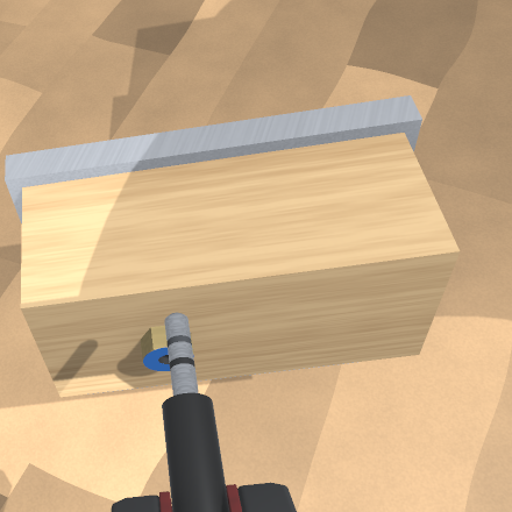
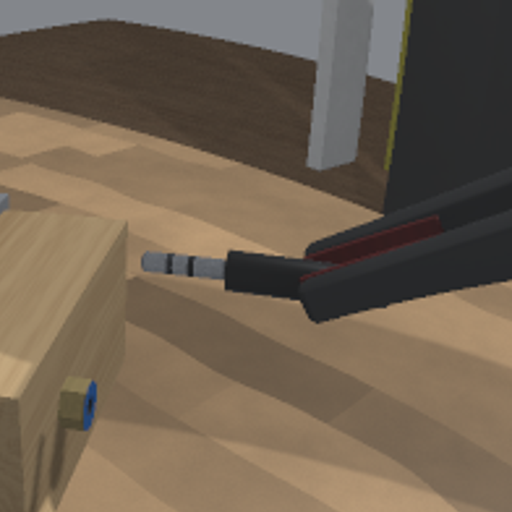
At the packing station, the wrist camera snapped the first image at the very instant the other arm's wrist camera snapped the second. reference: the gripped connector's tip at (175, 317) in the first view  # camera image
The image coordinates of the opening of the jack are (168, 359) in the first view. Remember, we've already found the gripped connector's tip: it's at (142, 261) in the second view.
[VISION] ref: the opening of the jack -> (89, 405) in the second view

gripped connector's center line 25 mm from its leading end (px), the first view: (197, 486)
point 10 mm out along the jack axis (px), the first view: (175, 410)
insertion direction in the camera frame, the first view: [-0.05, -0.76, 0.65]
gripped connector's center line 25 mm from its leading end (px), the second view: (294, 279)
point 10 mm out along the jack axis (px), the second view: (143, 414)
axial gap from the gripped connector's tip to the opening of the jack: 8.4 mm
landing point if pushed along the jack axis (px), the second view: (93, 255)
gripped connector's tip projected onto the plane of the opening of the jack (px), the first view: (169, 270)

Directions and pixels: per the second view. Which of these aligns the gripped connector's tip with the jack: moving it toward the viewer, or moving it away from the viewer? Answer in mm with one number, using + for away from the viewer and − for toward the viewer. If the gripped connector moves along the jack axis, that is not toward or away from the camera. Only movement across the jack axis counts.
12.6

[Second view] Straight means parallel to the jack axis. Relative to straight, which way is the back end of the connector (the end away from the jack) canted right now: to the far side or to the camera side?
Camera side

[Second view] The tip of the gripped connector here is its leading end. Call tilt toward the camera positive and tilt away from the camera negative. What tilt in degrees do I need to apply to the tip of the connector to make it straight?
+2°

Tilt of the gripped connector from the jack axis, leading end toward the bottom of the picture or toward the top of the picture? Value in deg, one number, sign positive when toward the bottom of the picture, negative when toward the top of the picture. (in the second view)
2

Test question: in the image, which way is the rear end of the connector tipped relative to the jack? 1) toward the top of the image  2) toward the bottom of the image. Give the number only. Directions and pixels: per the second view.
1

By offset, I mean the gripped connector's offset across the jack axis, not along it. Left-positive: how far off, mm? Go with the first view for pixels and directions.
-2.1 mm

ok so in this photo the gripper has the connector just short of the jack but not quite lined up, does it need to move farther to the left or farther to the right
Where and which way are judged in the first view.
farther to the left

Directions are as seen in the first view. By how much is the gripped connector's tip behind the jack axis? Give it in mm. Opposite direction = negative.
-29.3

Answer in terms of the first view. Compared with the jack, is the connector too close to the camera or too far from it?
Too close
